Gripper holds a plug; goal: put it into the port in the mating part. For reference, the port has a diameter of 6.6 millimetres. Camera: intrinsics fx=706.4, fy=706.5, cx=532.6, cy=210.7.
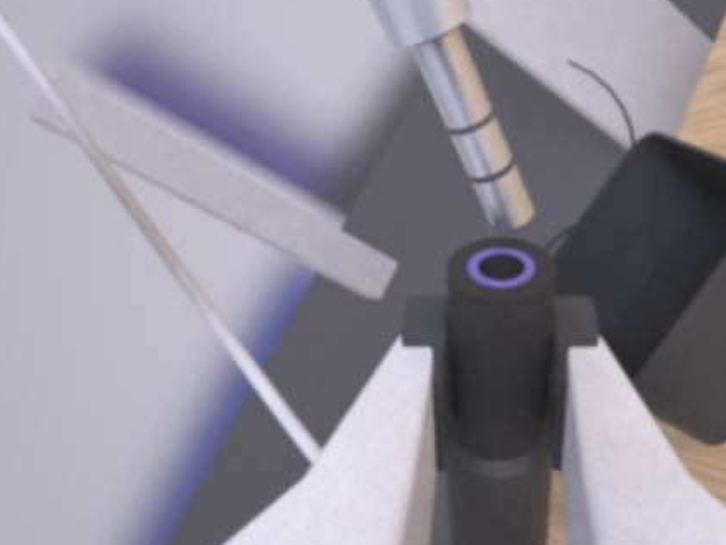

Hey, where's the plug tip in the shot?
(515,222)
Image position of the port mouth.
(501,267)
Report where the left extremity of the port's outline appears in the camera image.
(477,266)
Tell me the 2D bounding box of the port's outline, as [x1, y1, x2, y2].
[477, 253, 525, 281]
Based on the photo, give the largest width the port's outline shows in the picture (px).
47
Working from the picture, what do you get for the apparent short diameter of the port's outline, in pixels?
28
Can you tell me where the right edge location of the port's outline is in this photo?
(525,267)
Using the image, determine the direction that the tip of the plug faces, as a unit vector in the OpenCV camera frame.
[0.33, 0.80, 0.50]
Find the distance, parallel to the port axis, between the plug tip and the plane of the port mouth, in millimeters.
4 mm
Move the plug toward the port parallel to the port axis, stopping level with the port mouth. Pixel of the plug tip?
(514,246)
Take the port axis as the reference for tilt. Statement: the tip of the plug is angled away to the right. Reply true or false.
true
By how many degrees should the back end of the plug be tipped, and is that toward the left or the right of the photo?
21°, toward the right.
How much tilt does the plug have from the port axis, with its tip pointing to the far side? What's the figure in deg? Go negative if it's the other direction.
0
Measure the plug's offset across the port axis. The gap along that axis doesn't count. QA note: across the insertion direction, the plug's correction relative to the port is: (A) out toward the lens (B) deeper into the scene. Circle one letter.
A
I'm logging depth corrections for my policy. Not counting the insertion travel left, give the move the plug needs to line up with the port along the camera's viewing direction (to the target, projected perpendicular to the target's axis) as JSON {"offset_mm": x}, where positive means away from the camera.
{"offset_mm": -5}
